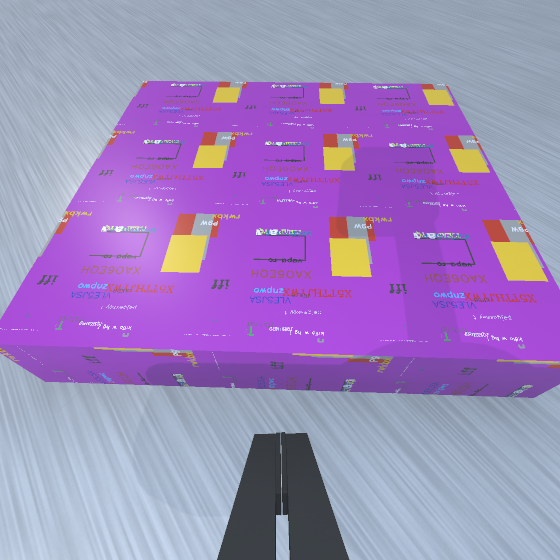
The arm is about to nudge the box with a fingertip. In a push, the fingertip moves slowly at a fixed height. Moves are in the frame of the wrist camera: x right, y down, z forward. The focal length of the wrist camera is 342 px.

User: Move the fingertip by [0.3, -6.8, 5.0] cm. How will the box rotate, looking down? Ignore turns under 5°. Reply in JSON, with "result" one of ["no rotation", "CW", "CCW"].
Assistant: {"result": "no rotation"}
